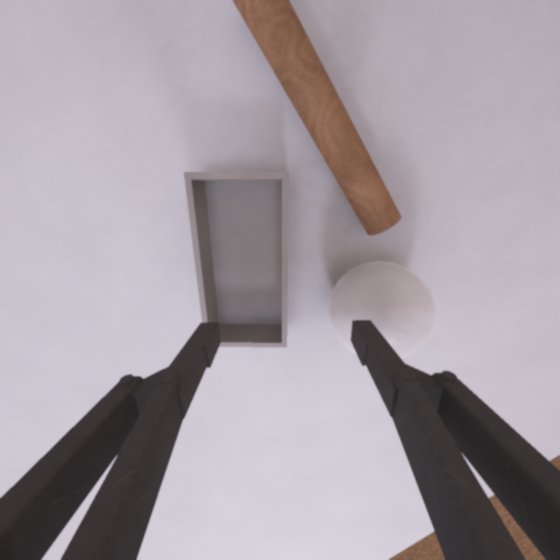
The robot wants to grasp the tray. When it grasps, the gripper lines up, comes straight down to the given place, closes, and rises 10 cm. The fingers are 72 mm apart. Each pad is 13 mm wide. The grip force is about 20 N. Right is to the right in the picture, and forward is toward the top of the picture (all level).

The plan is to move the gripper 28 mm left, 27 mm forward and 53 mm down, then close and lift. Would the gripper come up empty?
No
